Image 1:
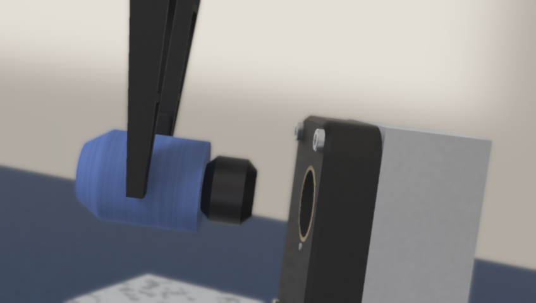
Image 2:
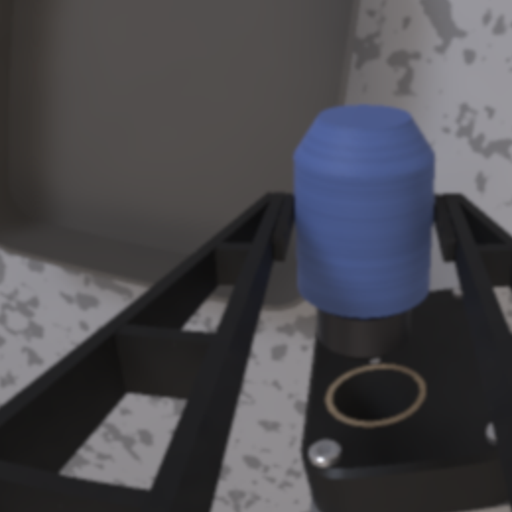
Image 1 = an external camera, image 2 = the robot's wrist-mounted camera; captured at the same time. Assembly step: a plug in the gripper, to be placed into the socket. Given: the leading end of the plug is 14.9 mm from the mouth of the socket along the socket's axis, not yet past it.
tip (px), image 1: [254, 193]
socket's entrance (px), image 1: [306, 203]
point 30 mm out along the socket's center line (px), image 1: [199, 191]
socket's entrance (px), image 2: [375, 393]
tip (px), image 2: [363, 342]
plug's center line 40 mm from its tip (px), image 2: [364, 156]
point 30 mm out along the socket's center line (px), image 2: [356, 275]
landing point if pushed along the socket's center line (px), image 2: [372, 397]
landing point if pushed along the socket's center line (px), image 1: [307, 199]
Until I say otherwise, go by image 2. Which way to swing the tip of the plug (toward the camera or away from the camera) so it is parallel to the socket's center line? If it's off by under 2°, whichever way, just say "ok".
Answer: ok
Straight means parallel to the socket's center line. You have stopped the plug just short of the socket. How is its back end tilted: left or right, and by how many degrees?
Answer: Right, 8°
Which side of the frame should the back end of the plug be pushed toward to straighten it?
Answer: Left
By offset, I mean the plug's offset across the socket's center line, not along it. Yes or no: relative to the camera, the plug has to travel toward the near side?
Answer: No
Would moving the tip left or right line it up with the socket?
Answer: right
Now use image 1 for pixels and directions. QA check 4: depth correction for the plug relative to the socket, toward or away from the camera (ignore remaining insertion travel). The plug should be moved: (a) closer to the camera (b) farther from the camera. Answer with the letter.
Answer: b
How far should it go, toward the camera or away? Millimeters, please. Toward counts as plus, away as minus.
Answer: -0.8 mm
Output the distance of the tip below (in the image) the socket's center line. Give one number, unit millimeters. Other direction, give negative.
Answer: -1.1
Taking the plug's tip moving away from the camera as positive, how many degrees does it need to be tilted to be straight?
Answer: 8°
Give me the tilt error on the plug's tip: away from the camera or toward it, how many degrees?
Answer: Toward the camera, 8°
